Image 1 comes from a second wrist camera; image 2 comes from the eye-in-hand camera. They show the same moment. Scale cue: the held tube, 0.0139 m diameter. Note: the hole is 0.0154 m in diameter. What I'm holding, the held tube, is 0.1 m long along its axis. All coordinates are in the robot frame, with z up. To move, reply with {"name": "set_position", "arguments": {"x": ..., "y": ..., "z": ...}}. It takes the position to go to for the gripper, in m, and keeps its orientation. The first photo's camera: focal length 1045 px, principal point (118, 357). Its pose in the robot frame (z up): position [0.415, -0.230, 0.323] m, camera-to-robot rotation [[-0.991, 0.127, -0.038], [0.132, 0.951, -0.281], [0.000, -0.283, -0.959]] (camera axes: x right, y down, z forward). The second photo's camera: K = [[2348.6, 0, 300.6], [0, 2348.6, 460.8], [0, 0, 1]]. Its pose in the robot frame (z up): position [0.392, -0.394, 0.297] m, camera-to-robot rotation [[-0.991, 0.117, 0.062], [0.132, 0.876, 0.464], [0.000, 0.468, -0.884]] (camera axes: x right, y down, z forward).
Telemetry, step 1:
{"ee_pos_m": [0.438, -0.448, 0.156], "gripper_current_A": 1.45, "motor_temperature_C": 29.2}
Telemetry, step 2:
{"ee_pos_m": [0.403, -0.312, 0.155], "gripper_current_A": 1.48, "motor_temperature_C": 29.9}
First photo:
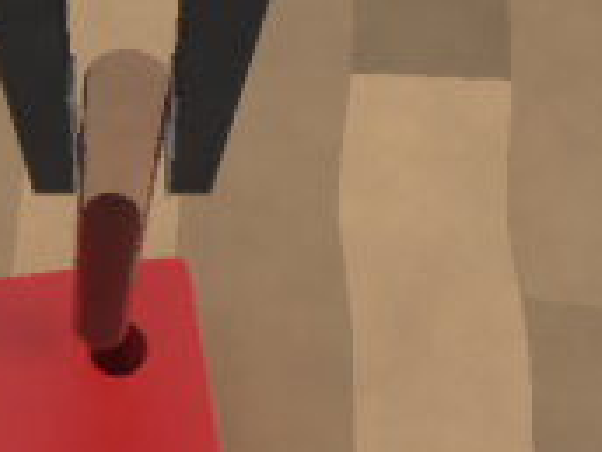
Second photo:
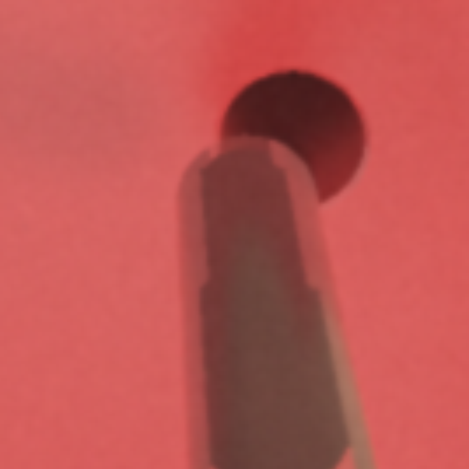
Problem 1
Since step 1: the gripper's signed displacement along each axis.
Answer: [-0.035, 0.136, -0.001]
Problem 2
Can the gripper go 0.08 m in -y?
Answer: {"name": "set_position", "arguments": {"x": 0.403, "y": -0.392, "z": 0.155}}
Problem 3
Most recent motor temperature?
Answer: 29.9 C
